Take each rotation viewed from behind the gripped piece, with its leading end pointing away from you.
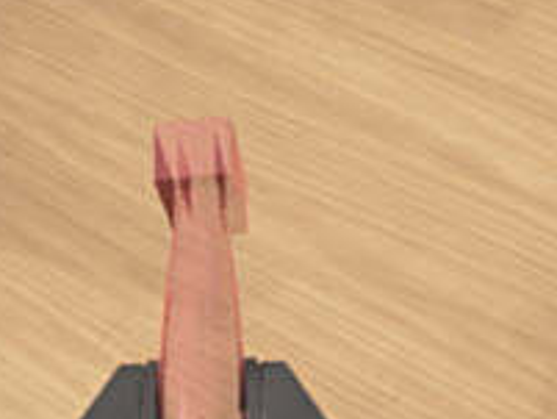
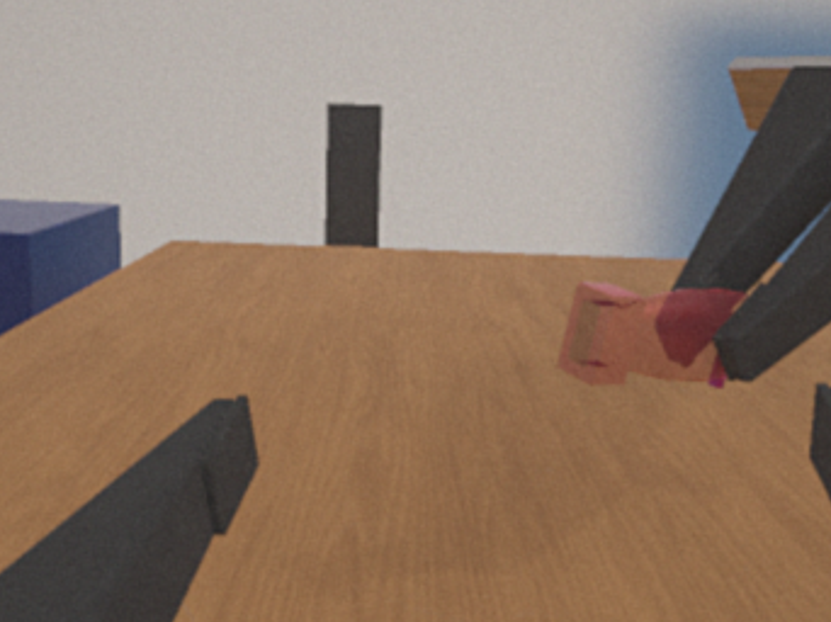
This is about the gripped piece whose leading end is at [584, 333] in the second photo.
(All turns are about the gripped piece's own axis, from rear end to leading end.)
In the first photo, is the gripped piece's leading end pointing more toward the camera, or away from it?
Away
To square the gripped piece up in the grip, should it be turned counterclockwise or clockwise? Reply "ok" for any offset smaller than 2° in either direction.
Clockwise
